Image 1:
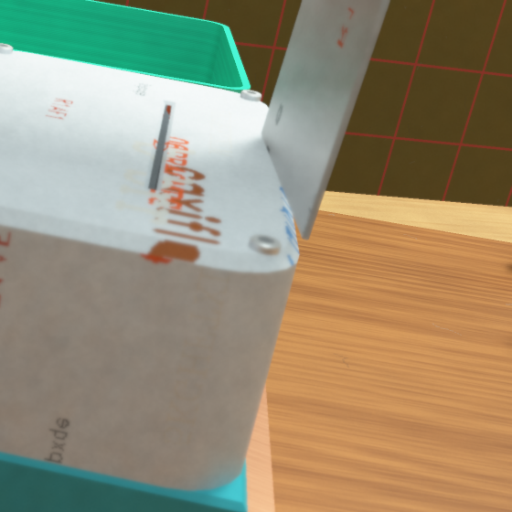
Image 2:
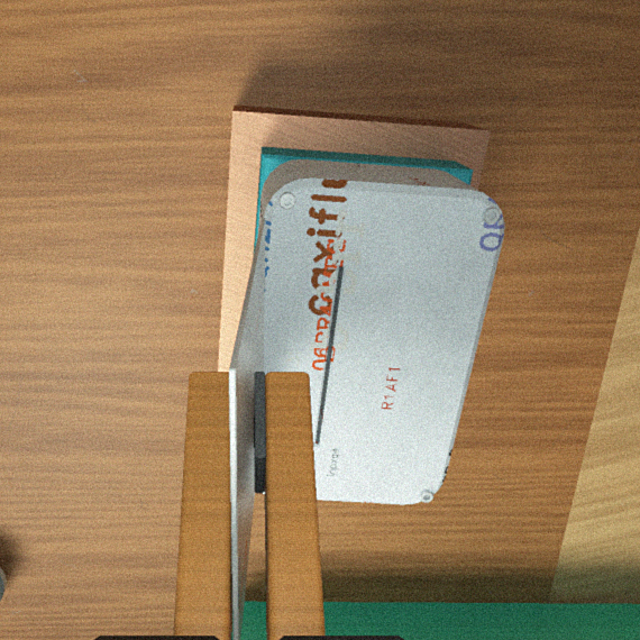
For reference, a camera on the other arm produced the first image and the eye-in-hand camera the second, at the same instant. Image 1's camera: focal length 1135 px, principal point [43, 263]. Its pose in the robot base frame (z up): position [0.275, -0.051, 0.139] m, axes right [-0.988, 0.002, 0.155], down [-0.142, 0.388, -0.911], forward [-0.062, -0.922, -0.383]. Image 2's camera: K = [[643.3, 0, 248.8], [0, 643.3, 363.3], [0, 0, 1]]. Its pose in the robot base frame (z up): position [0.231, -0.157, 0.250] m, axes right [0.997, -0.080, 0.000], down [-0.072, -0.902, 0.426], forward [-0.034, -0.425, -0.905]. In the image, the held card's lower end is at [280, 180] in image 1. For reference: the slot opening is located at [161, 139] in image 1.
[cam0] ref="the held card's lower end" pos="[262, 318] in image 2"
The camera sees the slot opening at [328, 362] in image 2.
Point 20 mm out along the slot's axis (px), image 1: [186, 20]
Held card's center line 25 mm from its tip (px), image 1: [331, 23]
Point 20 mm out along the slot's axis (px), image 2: [337, 395]
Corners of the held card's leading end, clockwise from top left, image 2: [261, 223], [265, 223], [263, 401], [260, 401]
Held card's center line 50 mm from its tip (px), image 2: [250, 411]
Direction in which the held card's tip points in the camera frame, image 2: [0.07, -0.43, 0.90]
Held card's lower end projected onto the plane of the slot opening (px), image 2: [262, 317]
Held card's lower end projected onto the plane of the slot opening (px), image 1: [280, 182]
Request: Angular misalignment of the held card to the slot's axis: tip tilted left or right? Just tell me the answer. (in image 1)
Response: Left
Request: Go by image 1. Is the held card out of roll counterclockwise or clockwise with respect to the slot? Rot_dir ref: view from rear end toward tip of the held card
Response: Counterclockwise
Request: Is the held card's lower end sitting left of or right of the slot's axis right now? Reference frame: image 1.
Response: Right
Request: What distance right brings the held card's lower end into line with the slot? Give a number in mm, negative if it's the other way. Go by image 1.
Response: -20.1
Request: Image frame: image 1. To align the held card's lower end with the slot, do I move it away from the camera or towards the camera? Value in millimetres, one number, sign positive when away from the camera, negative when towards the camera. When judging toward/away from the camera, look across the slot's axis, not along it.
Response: 10.7
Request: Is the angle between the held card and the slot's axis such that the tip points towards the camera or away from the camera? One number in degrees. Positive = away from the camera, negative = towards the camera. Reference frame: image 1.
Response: -1
